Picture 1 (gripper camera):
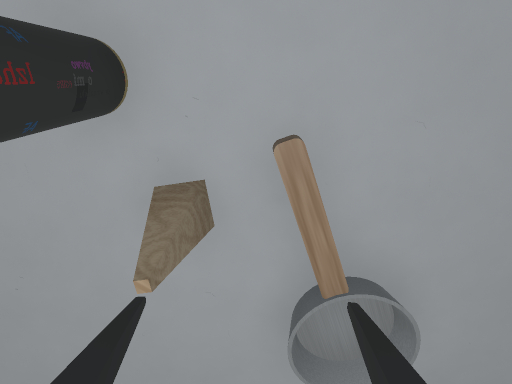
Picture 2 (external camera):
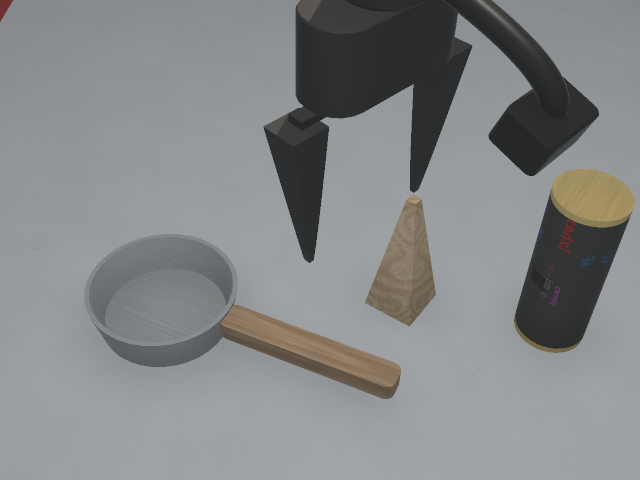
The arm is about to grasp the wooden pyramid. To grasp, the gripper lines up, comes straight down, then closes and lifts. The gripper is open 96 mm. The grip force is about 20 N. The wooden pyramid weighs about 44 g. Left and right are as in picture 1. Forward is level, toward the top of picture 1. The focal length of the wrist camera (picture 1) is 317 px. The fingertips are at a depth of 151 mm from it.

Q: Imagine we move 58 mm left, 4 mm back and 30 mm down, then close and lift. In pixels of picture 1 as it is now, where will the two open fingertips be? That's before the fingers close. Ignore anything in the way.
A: (61, 269) and (231, 274)

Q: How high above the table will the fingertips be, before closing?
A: 86 mm

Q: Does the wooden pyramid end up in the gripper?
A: Yes
